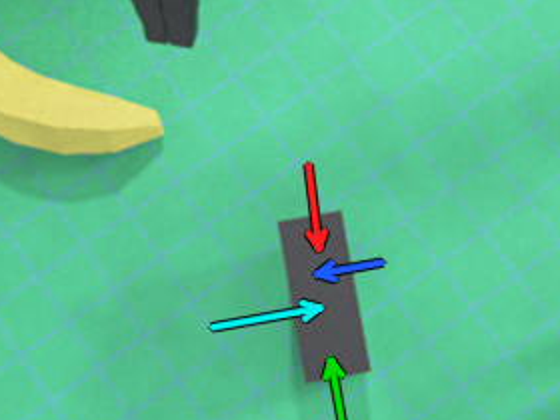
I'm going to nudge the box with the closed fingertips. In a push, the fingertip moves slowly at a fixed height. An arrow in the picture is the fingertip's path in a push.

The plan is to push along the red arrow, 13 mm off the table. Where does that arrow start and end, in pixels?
From [308, 165] to [318, 248]

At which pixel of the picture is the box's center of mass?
[325, 303]

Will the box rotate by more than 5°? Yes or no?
No
